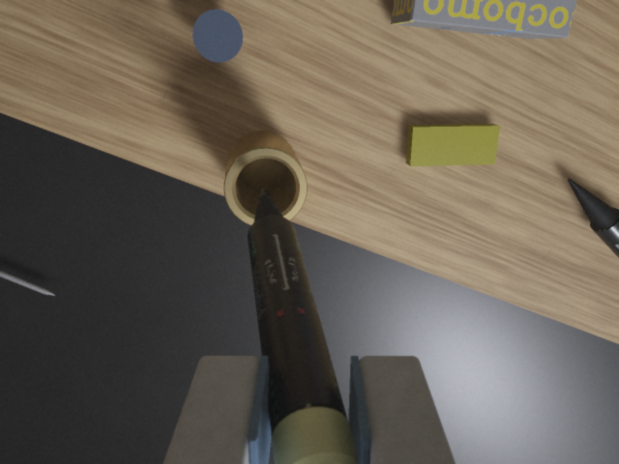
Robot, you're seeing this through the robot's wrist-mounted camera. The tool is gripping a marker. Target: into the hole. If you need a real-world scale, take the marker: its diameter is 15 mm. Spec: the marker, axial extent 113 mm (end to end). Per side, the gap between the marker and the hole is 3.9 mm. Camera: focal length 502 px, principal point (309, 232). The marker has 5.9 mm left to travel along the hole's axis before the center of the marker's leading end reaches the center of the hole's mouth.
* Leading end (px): (262, 190)
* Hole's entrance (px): (266, 189)
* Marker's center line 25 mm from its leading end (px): (269, 225)
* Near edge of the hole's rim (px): (261, 159)
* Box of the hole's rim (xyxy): [235, 159, 296, 217]
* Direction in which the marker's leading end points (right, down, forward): [-0.17, -0.52, 0.84]
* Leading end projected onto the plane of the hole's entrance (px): (262, 186)

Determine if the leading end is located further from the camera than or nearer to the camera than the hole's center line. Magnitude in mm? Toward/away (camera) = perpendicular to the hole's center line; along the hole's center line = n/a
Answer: Nearer, 1.2 mm

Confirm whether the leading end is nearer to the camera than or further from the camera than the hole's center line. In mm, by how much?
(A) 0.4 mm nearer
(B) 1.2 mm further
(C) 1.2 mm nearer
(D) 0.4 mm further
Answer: C

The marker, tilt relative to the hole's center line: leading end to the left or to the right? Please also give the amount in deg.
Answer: Left, 1.6 deg

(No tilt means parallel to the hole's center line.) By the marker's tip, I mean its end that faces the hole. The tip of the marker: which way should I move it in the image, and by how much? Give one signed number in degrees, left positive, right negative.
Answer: -1.6°

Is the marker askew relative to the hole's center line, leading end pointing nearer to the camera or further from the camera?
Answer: Nearer
